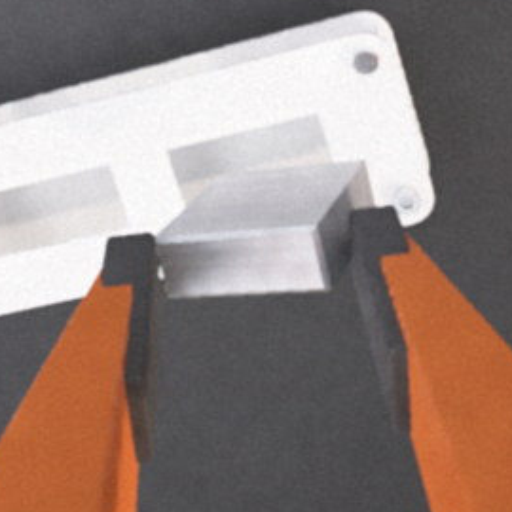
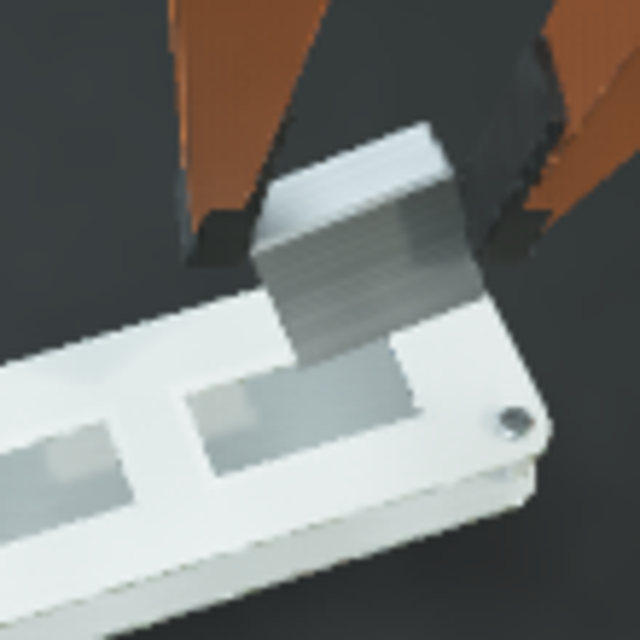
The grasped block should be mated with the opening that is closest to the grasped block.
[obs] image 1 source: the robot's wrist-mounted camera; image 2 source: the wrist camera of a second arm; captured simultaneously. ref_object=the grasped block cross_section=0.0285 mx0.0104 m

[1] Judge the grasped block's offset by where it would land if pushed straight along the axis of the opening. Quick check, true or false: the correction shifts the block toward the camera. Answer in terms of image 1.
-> False

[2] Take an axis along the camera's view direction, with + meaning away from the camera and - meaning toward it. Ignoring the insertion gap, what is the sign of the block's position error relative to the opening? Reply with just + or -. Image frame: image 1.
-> -

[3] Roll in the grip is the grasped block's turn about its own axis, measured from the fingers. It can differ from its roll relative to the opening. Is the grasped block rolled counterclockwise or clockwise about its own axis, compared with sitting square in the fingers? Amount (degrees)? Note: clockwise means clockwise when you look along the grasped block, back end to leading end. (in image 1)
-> 7.9 degrees counterclockwise

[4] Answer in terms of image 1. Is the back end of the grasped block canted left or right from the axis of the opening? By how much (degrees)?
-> 14.8 degrees left

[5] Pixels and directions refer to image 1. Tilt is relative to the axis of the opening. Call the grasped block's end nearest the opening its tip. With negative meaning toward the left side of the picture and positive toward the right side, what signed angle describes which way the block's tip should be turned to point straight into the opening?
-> -14.8°

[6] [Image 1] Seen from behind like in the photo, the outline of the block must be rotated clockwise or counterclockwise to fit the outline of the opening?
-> counterclockwise

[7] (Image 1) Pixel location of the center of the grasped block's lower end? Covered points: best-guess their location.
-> (299, 191)

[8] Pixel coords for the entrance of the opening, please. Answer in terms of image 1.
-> (250, 166)

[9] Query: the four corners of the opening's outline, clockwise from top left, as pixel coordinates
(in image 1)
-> (163, 151), (318, 113), (339, 182), (185, 217)

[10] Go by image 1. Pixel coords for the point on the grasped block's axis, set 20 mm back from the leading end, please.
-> (260, 237)

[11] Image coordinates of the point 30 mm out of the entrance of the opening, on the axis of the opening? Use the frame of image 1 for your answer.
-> (230, 238)

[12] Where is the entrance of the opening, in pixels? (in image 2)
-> (303, 401)

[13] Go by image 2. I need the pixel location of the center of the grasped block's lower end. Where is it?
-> (383, 310)

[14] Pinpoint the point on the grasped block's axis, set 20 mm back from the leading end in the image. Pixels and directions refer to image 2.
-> (354, 229)

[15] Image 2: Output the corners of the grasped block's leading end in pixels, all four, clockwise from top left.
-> (288, 322), (459, 255), (480, 299), (306, 367)

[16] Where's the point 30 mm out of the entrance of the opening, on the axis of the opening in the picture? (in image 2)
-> (309, 292)

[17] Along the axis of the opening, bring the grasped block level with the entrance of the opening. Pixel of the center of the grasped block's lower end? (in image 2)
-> (375, 377)

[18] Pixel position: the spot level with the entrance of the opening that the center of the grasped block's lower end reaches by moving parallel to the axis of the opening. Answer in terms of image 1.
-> (305, 151)
